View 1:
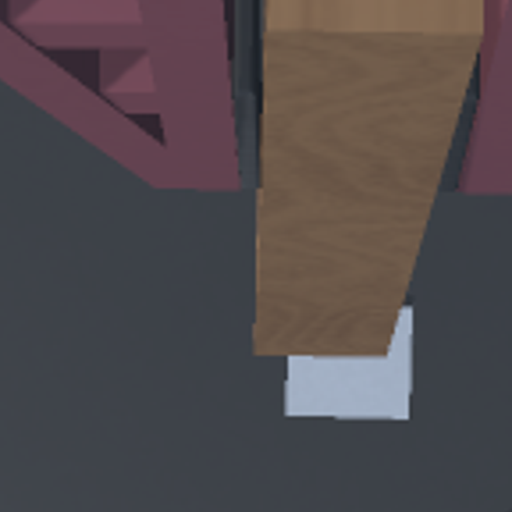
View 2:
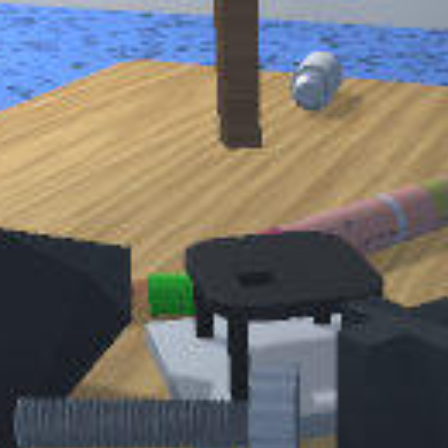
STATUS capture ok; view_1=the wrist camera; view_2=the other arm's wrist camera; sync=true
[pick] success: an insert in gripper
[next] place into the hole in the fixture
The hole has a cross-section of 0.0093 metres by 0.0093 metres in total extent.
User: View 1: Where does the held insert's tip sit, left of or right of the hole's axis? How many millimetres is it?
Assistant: Left, 2.5 mm
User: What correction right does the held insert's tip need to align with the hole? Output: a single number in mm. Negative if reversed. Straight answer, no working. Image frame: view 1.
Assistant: 2.5
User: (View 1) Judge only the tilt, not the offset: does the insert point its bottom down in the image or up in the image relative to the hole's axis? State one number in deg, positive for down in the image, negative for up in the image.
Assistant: 0
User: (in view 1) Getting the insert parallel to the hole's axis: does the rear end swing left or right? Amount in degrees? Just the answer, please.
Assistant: Left, 1°
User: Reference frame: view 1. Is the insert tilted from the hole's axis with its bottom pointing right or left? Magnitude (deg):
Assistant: Left, 1°
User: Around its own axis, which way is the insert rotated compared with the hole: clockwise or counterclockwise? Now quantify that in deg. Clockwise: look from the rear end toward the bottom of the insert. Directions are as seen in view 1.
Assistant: Counterclockwise, 1°
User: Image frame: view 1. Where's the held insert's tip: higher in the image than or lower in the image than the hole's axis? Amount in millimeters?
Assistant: Lower, 2.3 mm
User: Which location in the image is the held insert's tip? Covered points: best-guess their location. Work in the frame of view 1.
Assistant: [321, 291]
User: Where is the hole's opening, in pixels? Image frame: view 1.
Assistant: [350, 355]
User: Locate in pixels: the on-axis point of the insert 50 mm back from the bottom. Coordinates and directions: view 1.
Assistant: [358, 51]
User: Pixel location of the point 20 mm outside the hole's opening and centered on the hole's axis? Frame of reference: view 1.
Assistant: [356, 299]
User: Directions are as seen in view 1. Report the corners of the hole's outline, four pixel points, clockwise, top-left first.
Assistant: [289, 291], [414, 295], [411, 419], [285, 415]
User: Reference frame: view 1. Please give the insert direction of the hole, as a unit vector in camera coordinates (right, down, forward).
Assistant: [0.03, 0.11, 0.99]
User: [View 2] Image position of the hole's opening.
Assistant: [256, 279]
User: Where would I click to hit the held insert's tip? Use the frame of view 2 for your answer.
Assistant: [240, 143]
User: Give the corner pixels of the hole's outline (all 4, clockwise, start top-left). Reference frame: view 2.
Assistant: [234, 274], [270, 270], [280, 283], [242, 287]
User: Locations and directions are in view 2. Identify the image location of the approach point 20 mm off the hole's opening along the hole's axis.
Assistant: [254, 200]
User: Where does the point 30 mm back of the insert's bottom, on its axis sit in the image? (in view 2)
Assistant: [235, 12]
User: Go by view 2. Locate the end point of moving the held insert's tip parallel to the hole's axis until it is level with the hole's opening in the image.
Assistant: [245, 276]
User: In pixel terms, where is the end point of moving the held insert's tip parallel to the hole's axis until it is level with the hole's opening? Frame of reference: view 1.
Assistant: [317, 385]
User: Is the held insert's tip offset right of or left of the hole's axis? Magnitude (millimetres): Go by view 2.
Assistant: Left, 2.8 mm
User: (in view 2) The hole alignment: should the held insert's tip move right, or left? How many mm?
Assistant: Right, 2.8 mm
